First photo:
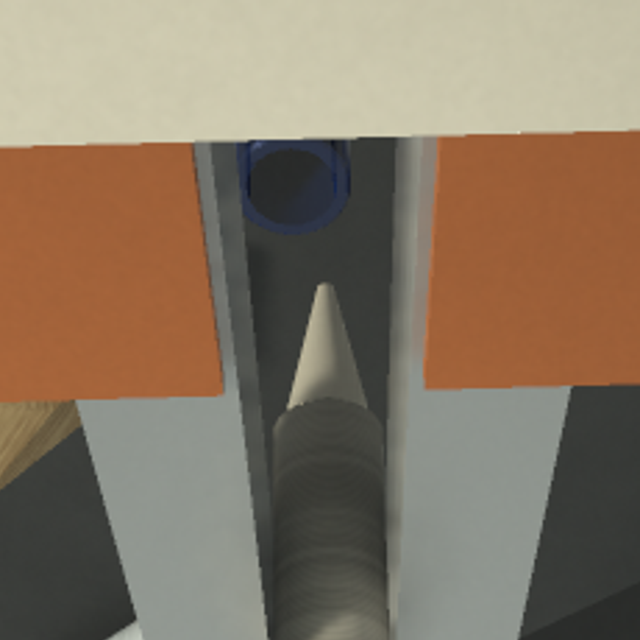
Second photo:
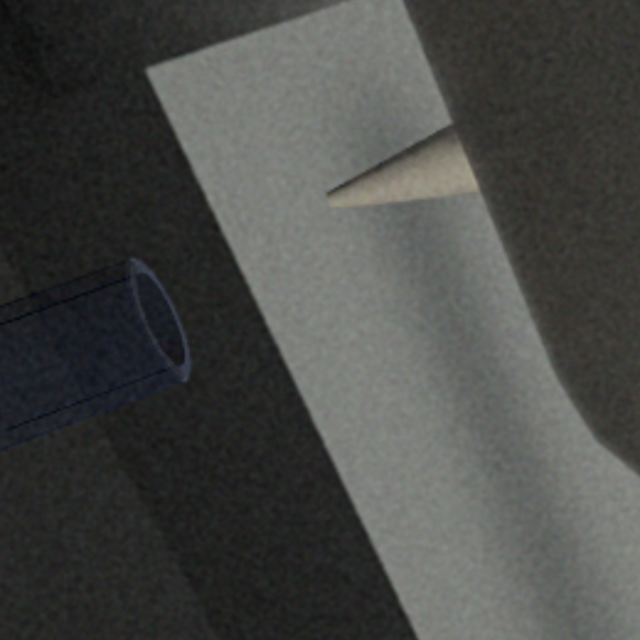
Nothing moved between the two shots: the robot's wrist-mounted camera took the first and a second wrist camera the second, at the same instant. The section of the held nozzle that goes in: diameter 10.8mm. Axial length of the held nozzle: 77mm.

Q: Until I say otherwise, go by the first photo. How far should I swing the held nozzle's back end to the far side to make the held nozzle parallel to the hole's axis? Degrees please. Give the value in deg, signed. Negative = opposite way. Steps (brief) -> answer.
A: If it were straight, the held nozzle would be seen about 44° from end-on
It's seen about 48° from end-on
Its back end leans 48 - 44 = 4° to the far side, so its tip points to the near side
=> -4
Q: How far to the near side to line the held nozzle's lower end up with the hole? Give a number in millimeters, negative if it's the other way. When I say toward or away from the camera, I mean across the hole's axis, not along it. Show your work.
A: The first photo: tip at (325, 289), hole at (291, 188)
The second photo: tip at (328, 201), hole at (161, 318)
Let g be the gap along the axis, d the offset away from the first photo's camera, and s the offset to the right in the first photo
s ≈ 4.1 mm
In the first photo it looks 11.6 mm out along the axis: 0.65 g + 0.76 d - 0.01 s = 11.6
In the second photo it looks 22.9 mm out along the axis: 0.97 g + 0.22 d + 0.13 s = 22.9
Solving: g = 24.3 mm, d = -5.5 mm
=> -5.5
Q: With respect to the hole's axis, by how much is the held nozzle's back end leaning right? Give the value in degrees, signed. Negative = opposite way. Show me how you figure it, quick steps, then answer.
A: Tip at (325, 289)
30 mm back along its center line: (329, 491)
If it were straight, that would be at (332, 481)
The difference has a component of 3.3 px left
At about 8.4 px/mm, that's 3.3 / 8.4 = 0.4 mm
Its back end leans asin(0.4 / 30) = 1° that way, so its tip points right
=> -1
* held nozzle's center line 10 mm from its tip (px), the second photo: (406, 176)
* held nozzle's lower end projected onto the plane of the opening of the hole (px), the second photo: (133, 272)
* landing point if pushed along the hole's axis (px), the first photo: (320, 152)
